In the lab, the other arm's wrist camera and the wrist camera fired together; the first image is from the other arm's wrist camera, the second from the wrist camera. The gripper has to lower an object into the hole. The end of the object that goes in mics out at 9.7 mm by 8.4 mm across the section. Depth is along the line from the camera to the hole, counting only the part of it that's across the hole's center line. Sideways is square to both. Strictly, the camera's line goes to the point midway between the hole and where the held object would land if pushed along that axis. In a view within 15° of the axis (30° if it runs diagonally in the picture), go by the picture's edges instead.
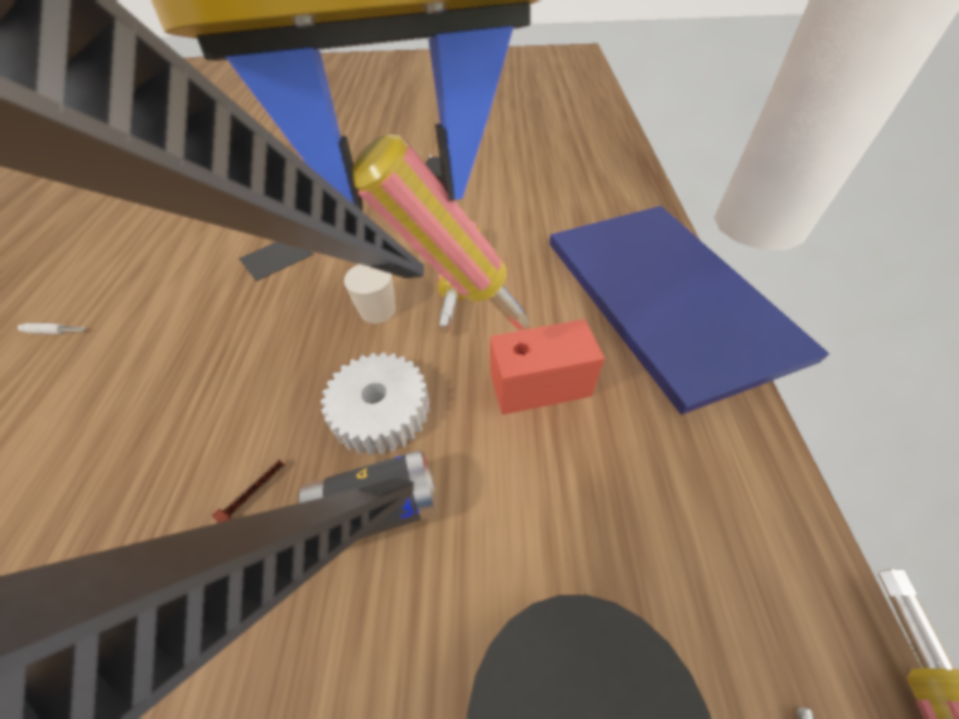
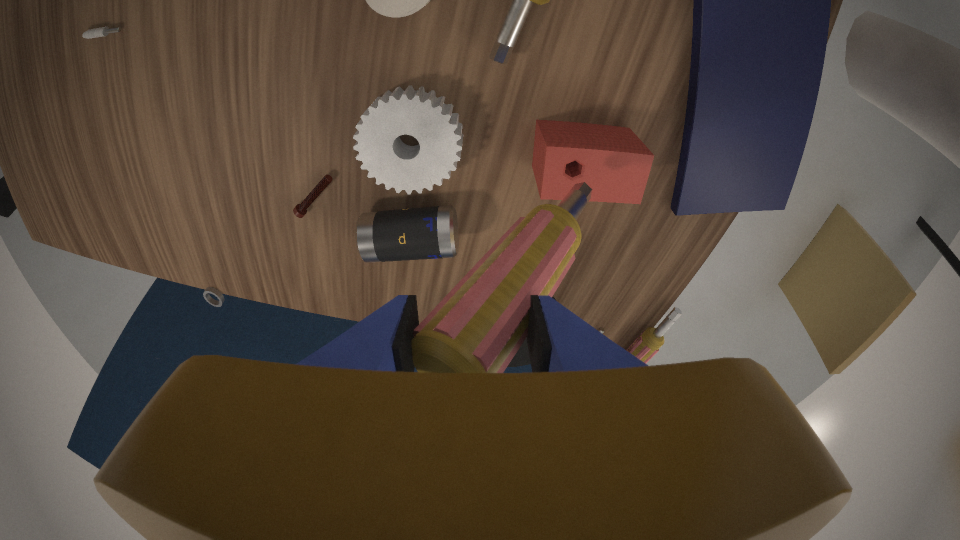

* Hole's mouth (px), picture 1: (521, 347)
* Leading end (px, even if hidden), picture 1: (523, 323)
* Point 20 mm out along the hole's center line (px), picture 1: (523, 323)
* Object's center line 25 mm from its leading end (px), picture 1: (499, 297)
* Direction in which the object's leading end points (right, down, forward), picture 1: [0.53, 0.45, 0.72]
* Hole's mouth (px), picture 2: (574, 170)
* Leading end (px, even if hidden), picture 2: (583, 190)
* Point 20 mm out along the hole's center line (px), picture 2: (583, 190)
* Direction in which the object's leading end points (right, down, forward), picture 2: [0.51, -0.56, 0.65]
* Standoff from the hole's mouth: 20 mm
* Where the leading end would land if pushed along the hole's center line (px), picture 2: (574, 170)
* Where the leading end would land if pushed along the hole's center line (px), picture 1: (521, 347)

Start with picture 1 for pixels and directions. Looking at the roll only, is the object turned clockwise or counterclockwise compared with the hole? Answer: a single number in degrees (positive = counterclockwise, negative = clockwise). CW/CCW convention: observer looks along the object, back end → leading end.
+0.7

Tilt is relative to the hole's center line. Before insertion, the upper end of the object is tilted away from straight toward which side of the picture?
Left

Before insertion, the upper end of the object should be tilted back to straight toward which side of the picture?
Right

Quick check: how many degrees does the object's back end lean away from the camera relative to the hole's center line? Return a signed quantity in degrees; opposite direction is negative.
-9.8

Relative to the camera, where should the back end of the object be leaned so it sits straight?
Away from the camera

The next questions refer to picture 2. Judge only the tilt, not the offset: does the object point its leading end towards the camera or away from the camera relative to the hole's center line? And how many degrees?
18.1° away

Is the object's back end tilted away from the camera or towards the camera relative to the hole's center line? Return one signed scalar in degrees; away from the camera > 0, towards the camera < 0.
-18.1

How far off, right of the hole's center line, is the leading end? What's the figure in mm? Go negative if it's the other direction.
0
